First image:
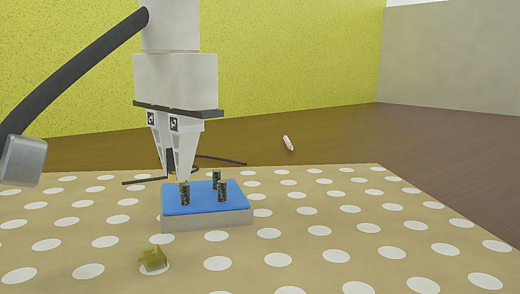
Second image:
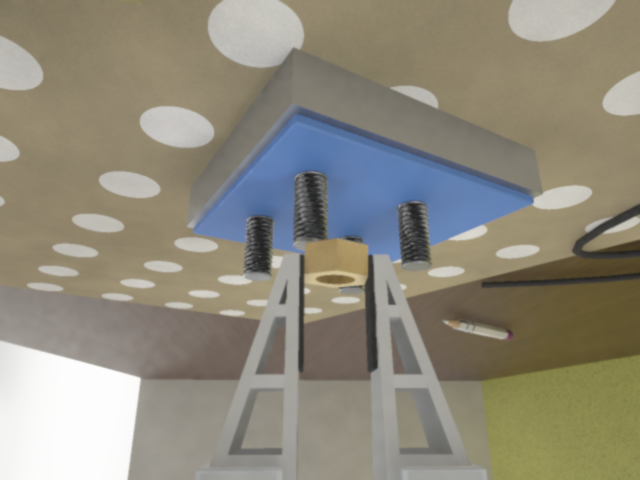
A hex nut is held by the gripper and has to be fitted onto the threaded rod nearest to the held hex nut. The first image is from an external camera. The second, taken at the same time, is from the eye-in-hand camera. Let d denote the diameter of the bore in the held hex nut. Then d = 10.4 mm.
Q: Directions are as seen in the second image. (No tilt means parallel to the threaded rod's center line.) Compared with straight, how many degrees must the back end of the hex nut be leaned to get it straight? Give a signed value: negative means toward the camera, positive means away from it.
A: -1.9°

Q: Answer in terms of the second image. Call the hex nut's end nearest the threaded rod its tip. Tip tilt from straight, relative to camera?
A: 1.9° toward the camera.

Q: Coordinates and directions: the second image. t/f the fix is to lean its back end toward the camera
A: true

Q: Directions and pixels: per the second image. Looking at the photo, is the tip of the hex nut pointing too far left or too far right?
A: It's pointing too far right.

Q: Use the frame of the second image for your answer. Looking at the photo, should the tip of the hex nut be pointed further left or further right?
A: It should be pointed further left.

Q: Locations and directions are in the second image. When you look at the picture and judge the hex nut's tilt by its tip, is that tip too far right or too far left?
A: The tip is too far right.

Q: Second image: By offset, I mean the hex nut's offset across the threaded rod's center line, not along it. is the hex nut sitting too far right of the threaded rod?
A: yes

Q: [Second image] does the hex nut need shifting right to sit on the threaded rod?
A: no

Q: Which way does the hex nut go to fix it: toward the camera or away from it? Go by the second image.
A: Away from the camera, 4 mm.
